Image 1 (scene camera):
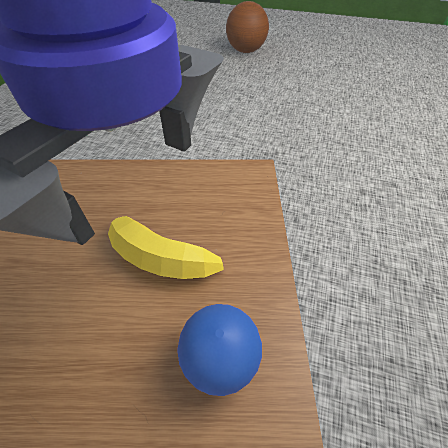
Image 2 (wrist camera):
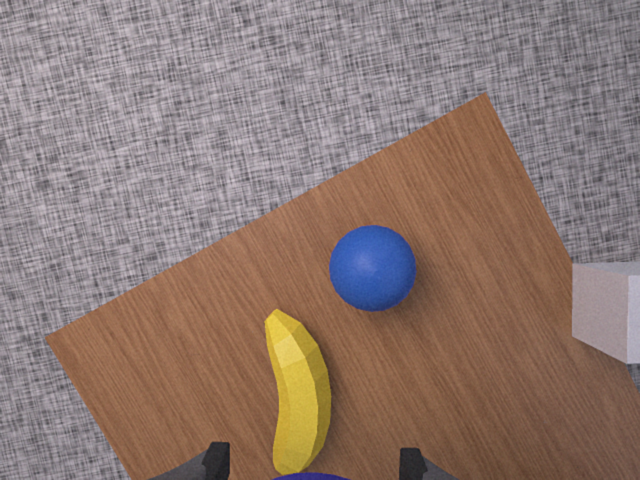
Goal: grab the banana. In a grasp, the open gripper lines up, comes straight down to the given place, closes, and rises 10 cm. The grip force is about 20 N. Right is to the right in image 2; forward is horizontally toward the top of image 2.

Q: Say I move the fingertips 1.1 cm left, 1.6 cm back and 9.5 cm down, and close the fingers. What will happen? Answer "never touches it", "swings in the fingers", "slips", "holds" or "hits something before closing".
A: holds
